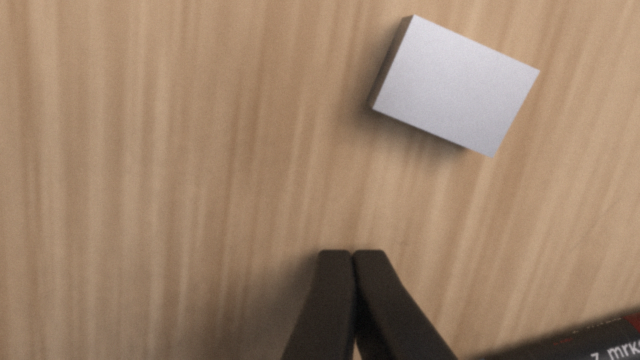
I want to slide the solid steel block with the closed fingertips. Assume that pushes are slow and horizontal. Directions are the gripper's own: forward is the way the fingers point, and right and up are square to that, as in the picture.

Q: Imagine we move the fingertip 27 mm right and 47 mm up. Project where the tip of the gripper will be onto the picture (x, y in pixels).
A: (459, 122)

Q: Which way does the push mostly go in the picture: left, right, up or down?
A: up

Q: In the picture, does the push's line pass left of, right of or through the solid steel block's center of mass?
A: Right of it

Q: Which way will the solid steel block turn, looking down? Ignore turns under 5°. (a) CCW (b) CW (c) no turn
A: a

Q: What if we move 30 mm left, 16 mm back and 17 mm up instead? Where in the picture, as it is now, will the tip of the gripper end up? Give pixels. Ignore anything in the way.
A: (234, 254)

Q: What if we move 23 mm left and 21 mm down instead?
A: (273, 342)
